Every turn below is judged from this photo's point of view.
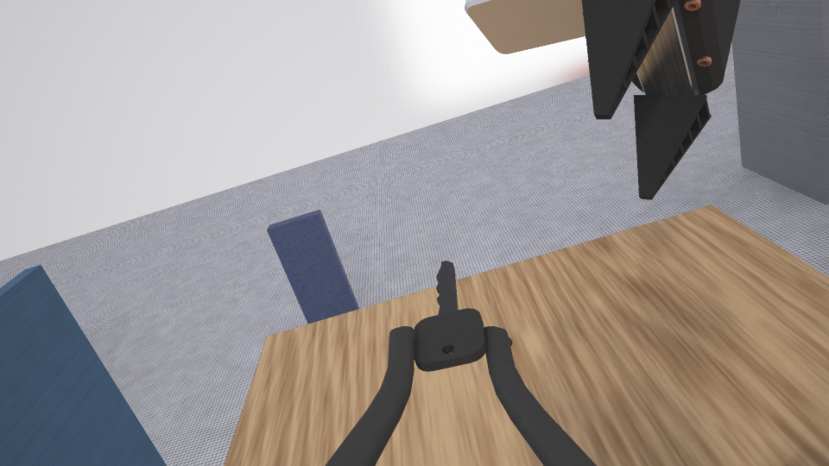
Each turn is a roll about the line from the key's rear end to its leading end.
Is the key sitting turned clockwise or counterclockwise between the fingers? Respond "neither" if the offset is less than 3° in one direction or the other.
Counterclockwise
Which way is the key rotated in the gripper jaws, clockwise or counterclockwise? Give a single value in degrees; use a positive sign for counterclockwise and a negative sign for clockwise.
17
